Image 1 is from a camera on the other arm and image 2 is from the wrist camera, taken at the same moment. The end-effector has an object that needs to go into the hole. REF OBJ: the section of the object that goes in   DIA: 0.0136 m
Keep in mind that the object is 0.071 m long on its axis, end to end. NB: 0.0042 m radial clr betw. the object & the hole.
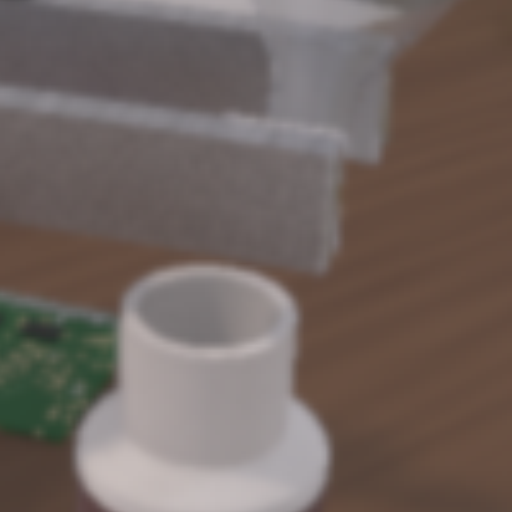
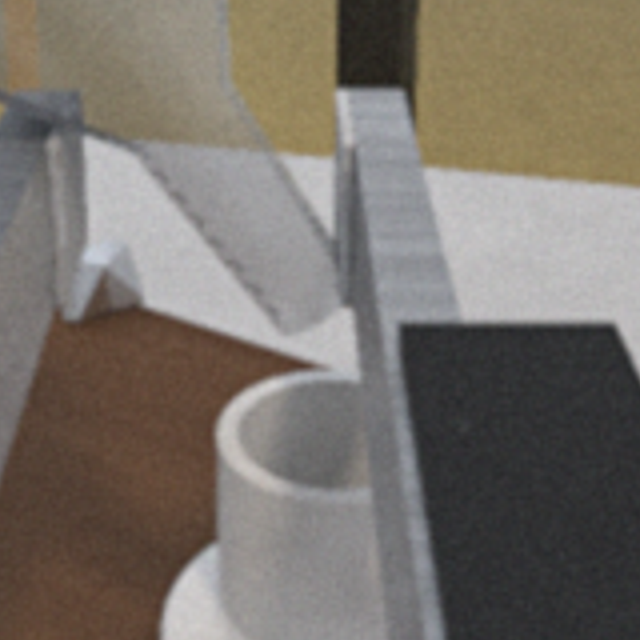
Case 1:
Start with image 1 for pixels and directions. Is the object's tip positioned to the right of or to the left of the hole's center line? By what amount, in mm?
9.9 mm right

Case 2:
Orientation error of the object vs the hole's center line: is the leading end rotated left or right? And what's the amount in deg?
10° left

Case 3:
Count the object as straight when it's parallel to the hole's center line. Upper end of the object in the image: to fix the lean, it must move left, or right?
left

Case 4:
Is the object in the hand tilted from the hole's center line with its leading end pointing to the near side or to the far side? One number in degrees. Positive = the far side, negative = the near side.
-33

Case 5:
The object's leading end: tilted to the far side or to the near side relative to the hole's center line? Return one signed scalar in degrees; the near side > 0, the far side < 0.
33
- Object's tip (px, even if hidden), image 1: [278, 255]
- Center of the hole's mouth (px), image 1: [209, 310]
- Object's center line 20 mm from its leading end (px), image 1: [308, 126]
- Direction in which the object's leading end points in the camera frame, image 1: [-0.23, 0.96, 0.15]
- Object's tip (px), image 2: [317, 303]
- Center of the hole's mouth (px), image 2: [336, 431]
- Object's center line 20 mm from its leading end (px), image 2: [219, 167]
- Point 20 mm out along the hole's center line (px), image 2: [338, 267]
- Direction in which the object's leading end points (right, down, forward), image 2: [0.56, 0.80, 0.19]
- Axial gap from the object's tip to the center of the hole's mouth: 10.7 mm
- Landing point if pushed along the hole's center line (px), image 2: [317, 385]
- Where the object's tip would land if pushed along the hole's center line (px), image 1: [273, 315]
